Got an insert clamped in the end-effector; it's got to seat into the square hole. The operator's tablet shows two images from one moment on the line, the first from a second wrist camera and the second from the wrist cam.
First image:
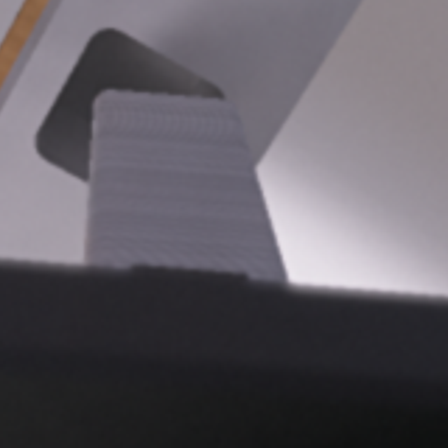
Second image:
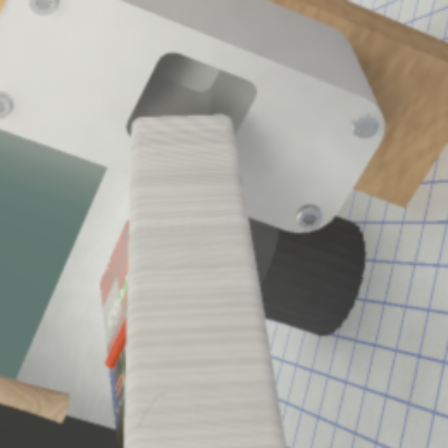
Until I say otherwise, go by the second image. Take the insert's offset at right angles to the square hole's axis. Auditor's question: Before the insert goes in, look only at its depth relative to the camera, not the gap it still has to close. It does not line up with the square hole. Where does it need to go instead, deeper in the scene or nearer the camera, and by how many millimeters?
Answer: Nearer the camera, 4.2 mm
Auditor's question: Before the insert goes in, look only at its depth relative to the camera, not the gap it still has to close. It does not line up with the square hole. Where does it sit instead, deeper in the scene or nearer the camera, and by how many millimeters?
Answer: Deeper in the scene, 4.2 mm
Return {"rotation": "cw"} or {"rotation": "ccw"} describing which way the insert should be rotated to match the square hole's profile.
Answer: {"rotation": "cw"}
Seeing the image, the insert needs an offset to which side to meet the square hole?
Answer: The right
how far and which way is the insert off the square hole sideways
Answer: 2.4 mm left
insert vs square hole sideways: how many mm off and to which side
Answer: 2.4 mm, left
